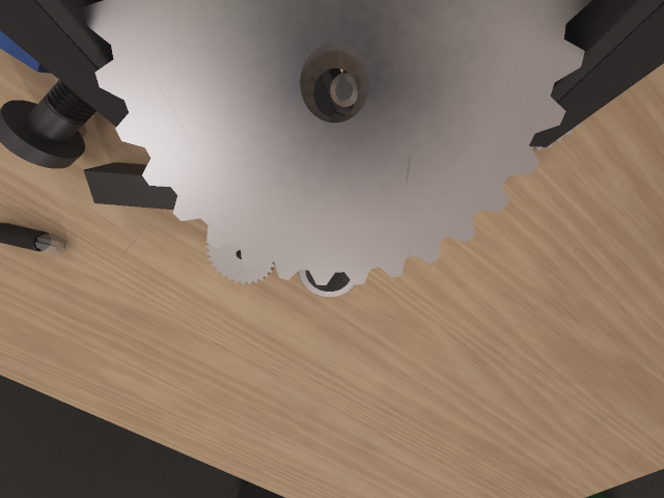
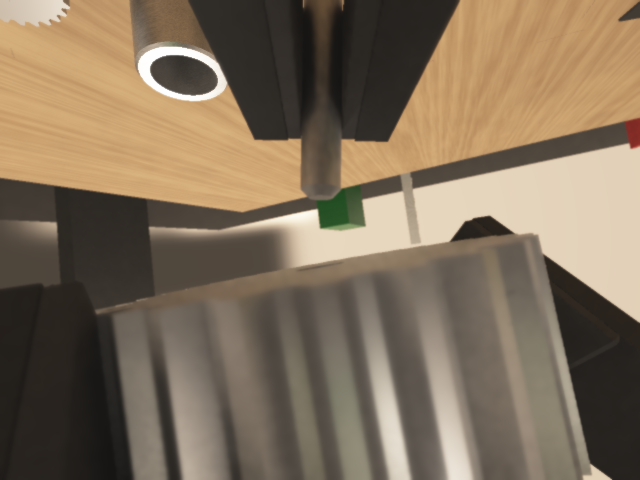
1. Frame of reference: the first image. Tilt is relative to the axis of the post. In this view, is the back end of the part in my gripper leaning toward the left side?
No
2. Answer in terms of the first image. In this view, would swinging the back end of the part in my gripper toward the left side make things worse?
No
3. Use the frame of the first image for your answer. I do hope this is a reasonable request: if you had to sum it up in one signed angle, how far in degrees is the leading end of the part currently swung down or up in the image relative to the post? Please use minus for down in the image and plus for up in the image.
-5°
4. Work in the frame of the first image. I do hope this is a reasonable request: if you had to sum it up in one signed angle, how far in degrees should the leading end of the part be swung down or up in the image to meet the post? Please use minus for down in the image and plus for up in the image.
+5°
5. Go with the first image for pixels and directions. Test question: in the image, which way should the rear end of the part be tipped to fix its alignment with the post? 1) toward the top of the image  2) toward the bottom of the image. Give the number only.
2
